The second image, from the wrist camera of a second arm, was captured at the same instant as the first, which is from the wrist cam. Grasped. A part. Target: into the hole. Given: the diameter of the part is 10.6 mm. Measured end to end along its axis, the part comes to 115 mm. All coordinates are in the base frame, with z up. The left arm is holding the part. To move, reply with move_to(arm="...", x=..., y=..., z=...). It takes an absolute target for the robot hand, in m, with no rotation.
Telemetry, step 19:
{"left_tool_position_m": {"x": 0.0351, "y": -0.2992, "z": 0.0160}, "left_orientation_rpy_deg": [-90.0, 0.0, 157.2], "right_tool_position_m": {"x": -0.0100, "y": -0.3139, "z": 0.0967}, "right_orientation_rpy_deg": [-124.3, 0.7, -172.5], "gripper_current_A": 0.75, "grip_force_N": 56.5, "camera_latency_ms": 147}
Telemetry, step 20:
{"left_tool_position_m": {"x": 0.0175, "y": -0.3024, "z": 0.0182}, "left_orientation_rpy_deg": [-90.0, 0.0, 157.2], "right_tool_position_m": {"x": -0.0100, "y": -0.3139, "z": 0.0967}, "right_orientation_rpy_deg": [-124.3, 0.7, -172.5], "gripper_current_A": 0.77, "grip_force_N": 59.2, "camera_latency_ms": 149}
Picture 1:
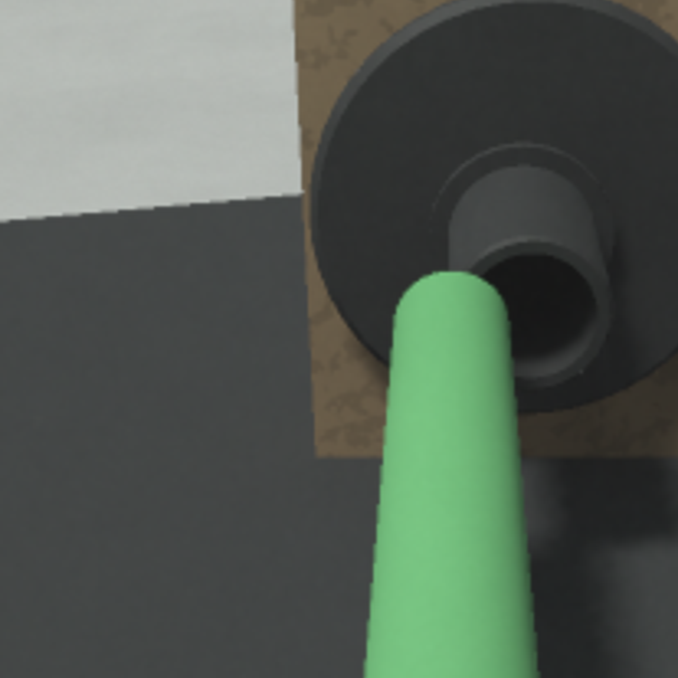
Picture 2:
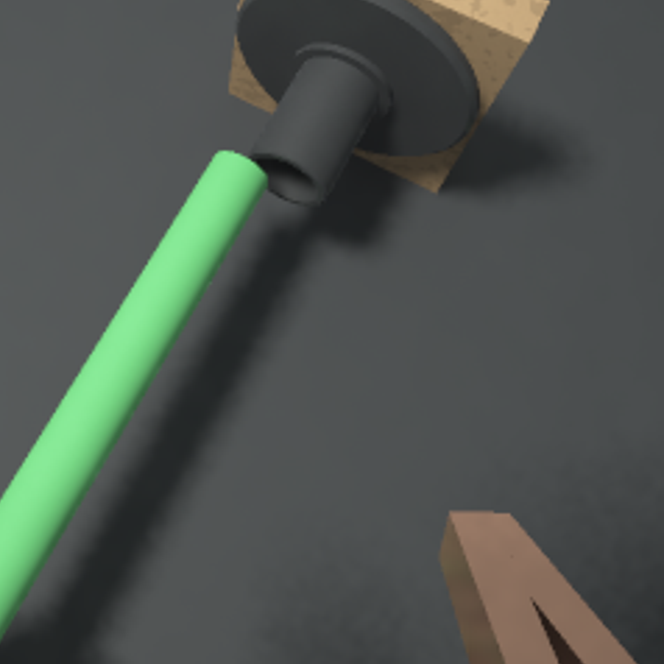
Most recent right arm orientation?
[-124.3, 0.7, -172.5]
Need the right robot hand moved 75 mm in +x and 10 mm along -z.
move_to(arm="right", x=0.0650, y=-0.3139, z=0.0867)
